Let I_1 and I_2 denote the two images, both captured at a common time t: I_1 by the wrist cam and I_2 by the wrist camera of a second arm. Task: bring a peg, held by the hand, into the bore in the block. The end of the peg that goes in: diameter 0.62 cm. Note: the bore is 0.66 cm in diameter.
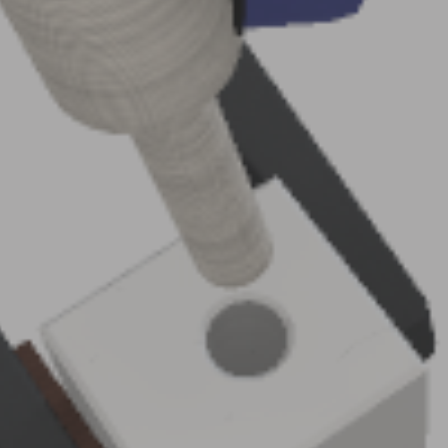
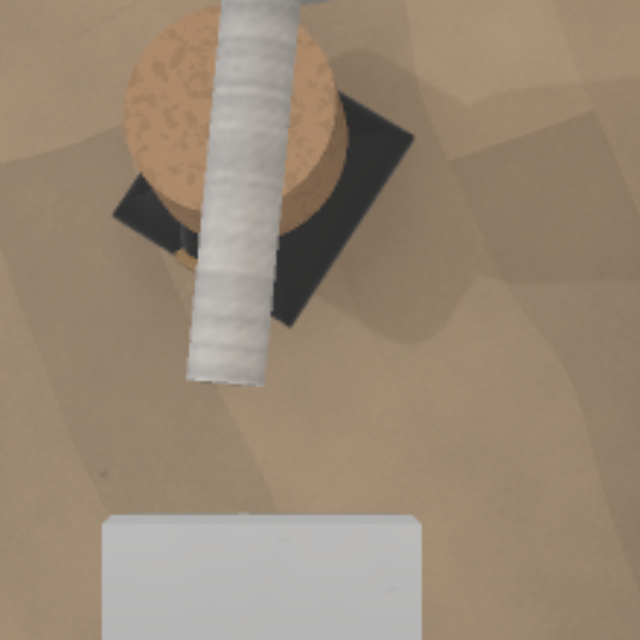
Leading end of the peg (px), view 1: [233, 251]
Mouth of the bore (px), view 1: [246, 336]
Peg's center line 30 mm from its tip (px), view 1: [146, 55]
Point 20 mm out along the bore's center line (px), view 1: [225, 227]
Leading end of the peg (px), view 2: [225, 383]
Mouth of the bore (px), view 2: [242, 514]
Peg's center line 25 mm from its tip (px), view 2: [255, 65]
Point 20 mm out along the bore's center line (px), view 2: [242, 264]
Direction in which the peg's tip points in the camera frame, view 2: [-0.09, 0.99, 0.04]
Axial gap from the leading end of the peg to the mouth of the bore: 10.3 mm
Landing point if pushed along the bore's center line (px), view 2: [225, 514]
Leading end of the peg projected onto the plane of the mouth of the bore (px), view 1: [243, 305]
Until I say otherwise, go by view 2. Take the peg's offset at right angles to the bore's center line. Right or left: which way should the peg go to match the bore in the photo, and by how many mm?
Right, 1.4 mm
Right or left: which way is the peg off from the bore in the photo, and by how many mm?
Left, 1.4 mm
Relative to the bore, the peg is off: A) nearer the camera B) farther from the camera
A
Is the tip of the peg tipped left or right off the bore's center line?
Left
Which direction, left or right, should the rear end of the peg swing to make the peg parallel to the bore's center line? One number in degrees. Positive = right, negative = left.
-5
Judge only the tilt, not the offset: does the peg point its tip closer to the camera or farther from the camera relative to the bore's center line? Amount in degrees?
Farther, 3°
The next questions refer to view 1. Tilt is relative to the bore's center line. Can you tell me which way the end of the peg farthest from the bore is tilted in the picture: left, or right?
Left
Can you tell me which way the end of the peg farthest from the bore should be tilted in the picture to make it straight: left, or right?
Right
